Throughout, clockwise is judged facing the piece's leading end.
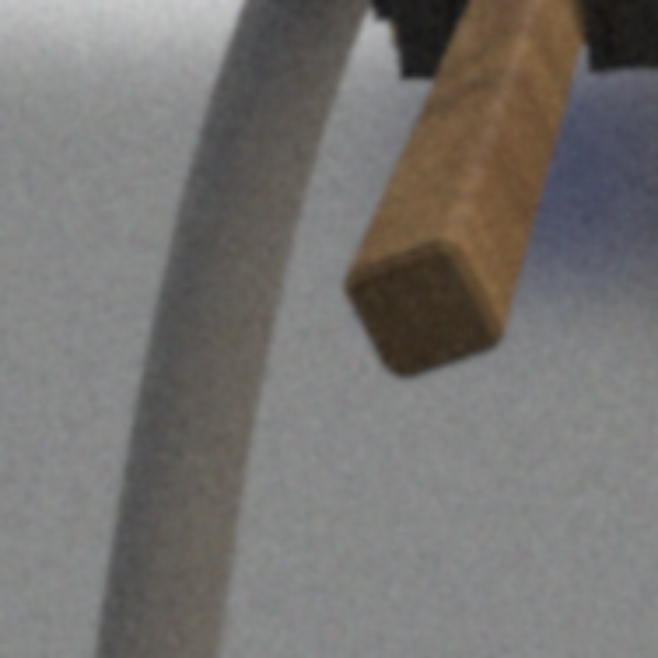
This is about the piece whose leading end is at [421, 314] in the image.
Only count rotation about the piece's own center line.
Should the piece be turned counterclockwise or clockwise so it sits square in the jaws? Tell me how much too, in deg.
Clockwise, 19 degrees
